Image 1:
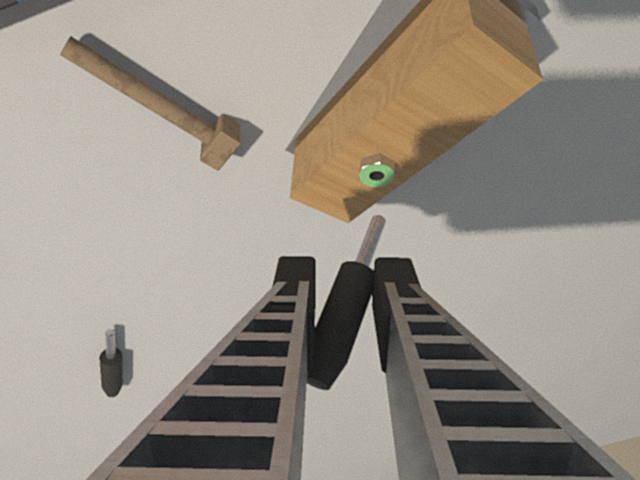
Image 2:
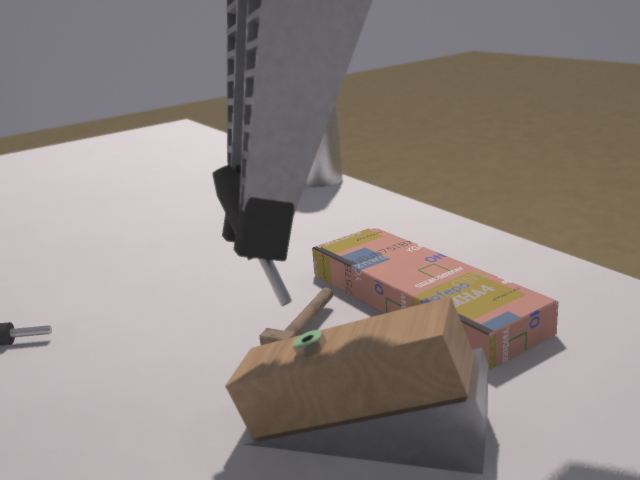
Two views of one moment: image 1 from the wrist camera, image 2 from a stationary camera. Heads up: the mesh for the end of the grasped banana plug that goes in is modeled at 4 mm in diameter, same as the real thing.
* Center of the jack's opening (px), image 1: [376, 175]
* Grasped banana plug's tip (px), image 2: [287, 304]
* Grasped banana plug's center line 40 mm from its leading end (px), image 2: [232, 191]
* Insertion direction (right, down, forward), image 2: [0.39, 0.88, 0.26]
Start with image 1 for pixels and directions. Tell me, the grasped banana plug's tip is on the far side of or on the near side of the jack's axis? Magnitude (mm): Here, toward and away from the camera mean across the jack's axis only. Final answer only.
Far side, 1.4 mm
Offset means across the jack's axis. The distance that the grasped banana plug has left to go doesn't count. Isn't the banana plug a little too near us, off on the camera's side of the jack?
No
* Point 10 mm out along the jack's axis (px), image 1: [377, 204]
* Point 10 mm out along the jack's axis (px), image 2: [295, 312]
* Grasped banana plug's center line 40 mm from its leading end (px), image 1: [328, 351]
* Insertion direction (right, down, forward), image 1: [0.05, -0.85, 0.53]
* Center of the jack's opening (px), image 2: [307, 338]
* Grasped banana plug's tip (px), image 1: [379, 218]
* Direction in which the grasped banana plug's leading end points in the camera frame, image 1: [0.36, -0.78, 0.51]
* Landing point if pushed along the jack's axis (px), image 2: [304, 341]
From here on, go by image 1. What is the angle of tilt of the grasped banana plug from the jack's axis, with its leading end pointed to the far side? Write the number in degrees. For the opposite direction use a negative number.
3
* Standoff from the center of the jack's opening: 13.8 mm
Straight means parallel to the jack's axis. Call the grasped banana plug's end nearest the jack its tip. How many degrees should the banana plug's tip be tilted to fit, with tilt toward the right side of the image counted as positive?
-18°
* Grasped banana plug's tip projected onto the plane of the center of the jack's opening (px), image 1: [378, 178]
